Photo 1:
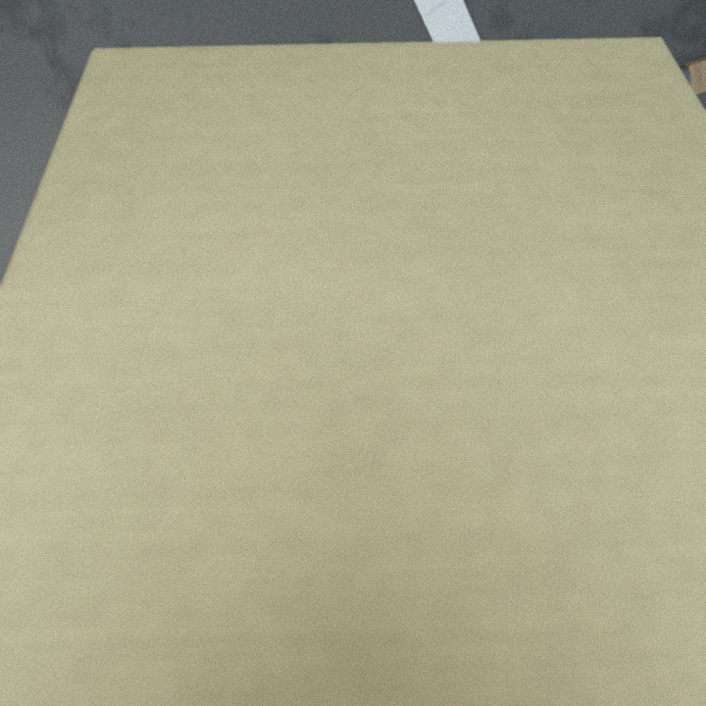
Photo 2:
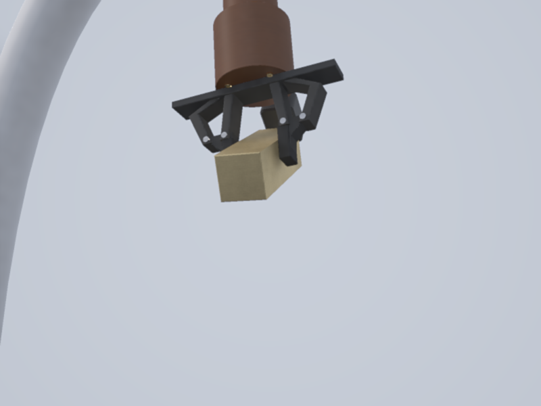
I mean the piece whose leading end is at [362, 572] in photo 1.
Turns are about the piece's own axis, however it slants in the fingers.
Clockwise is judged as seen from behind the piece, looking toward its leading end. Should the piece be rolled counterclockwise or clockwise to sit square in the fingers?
clockwise
